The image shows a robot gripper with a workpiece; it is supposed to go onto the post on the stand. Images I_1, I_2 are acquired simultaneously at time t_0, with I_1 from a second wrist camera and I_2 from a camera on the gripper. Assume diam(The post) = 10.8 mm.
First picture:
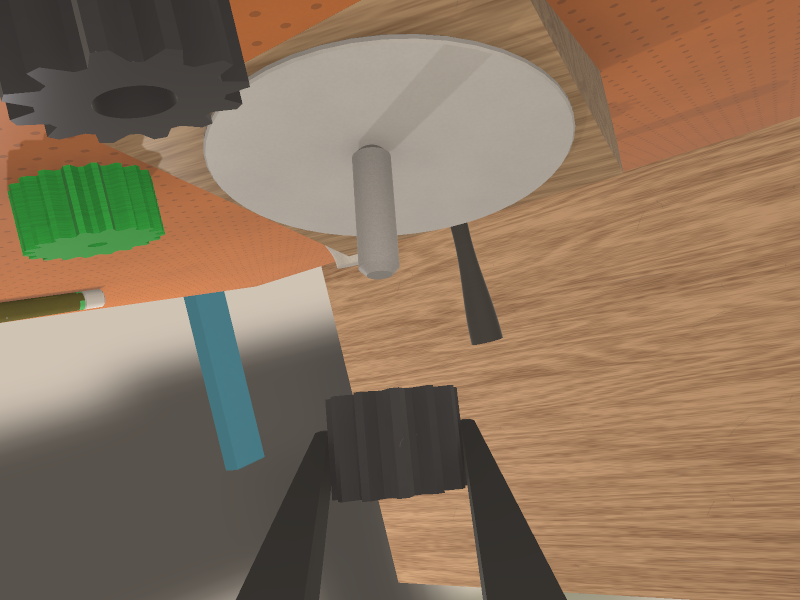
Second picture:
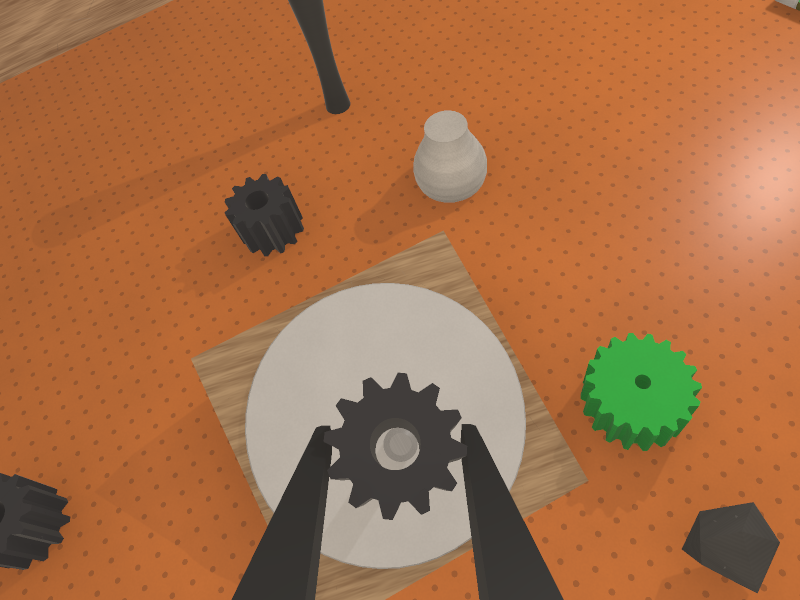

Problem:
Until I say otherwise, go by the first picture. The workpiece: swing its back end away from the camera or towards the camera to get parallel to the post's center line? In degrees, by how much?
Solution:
towards, 4 degrees

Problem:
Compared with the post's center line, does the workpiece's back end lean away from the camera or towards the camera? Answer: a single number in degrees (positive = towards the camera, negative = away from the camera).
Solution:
-4

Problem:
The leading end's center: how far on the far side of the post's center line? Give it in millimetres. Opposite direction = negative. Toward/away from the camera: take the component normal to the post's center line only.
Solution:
-2

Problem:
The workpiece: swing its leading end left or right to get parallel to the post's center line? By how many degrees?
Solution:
right, 1 degree
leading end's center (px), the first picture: (391, 393)
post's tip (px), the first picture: (379, 275)
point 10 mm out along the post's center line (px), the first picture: (382, 311)
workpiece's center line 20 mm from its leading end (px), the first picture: (399, 477)
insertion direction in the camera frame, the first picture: [-0.08, -0.96, 0.28]
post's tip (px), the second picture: (400, 444)
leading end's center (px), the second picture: (397, 449)
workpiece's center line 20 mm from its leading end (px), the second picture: (395, 444)
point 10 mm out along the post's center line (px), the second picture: (400, 444)
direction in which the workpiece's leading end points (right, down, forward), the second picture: [0.00, 0.29, 0.96]
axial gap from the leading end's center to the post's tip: 31 mm
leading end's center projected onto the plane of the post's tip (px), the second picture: (397, 449)
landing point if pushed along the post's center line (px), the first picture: (382, 272)
